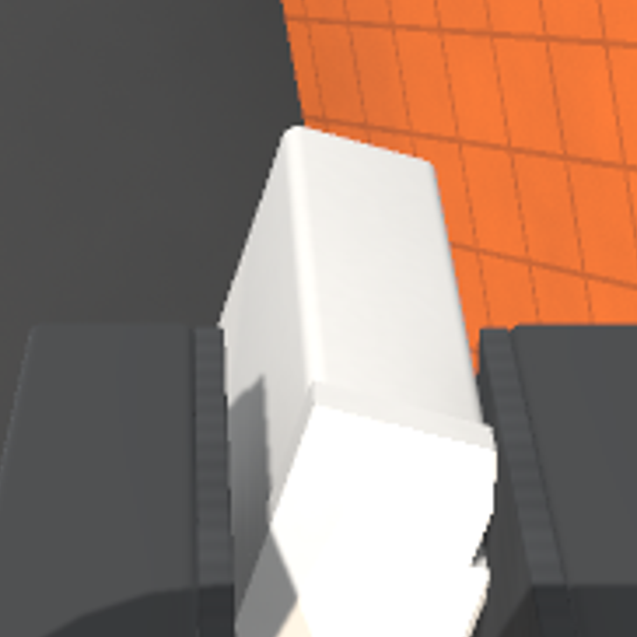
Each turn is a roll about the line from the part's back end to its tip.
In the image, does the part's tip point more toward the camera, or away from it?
away

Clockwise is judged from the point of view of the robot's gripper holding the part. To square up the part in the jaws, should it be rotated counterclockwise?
yes

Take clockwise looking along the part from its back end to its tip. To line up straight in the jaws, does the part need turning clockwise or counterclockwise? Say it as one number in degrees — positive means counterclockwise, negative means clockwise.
16

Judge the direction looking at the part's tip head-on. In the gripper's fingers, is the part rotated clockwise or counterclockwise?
counterclockwise
